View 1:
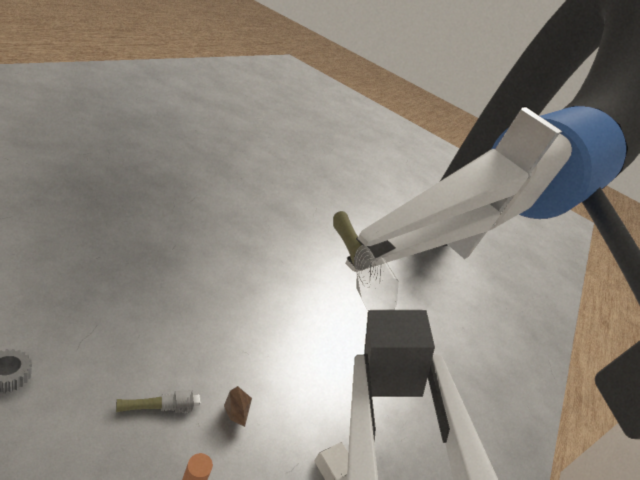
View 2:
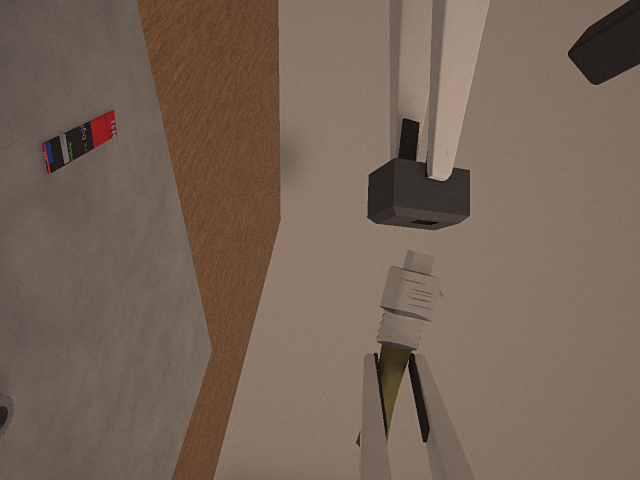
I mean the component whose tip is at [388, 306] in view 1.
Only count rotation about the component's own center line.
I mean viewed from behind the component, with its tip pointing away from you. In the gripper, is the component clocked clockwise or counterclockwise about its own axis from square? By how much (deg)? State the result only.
clockwise, 16.7 deg
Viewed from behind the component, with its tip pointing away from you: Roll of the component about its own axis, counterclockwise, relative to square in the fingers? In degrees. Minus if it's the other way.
-16.7
